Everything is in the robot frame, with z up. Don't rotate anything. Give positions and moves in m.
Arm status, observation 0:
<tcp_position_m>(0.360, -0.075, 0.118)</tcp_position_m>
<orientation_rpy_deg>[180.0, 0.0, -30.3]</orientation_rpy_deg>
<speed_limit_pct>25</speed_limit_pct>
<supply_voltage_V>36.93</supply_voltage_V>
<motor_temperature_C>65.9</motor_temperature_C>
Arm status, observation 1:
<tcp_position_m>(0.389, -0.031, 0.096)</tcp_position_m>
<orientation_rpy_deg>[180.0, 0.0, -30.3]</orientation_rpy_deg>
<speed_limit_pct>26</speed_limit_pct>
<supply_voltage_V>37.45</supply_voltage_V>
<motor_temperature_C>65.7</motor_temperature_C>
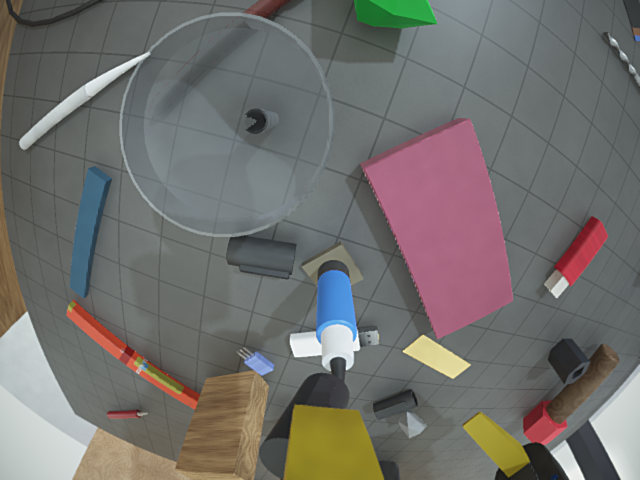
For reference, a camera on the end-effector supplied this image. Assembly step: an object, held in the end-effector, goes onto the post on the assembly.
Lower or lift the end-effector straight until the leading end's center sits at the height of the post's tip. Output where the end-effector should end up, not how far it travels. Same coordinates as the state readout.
(0.389, -0.031, 0.092)
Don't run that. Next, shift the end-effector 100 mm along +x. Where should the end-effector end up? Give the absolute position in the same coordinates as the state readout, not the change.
(0.489, -0.031, 0.096)
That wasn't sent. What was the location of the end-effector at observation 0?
(0.360, -0.075, 0.118)
